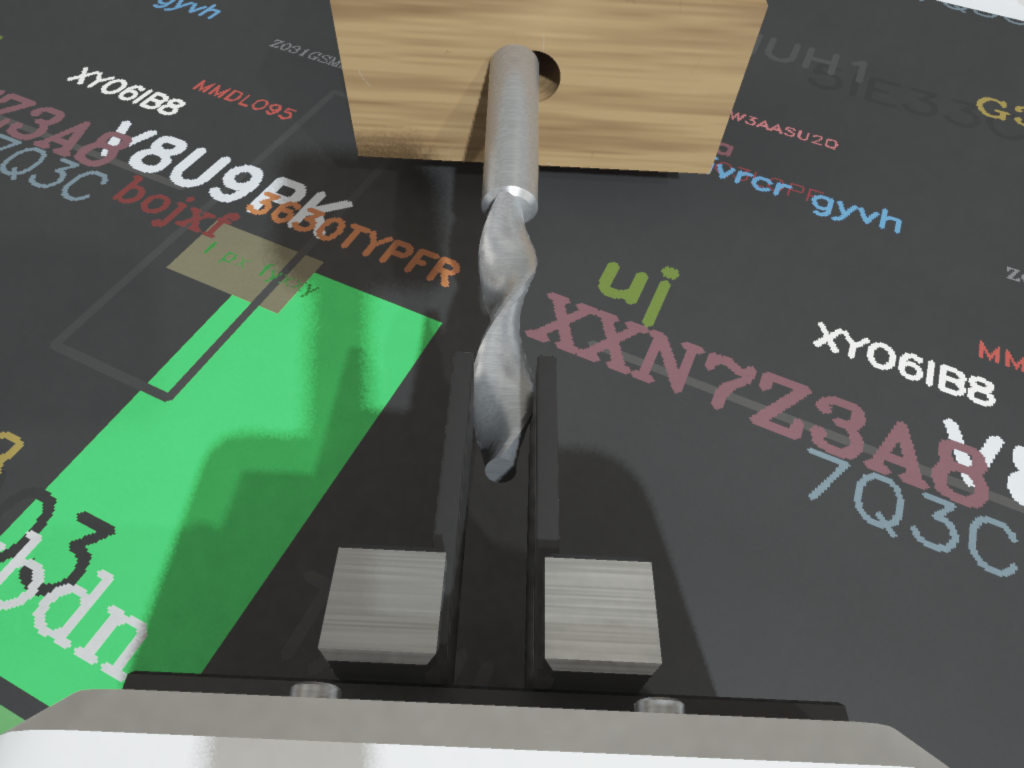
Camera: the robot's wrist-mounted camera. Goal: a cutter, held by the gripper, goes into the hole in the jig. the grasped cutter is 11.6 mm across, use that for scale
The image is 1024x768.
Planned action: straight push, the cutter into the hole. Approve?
No. Swing the cutter's tail end 6° closer to the camera, pivoting on its leading end. Shift the cutter 4.5 mm right and 3.7 mm farther from the camera. Then push it straight in.
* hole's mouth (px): (532, 77)
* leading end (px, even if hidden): (514, 63)
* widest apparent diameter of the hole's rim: 55 px
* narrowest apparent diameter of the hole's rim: 52 px
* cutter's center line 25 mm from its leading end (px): (512, 139)
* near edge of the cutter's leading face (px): (514, 45)
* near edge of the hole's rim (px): (534, 50)
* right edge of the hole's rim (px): (560, 78)
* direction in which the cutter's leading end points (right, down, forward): [0.02, -0.88, 0.47]
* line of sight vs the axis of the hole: 31°
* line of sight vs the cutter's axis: 36°
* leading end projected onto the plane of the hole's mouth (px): (514, 62)
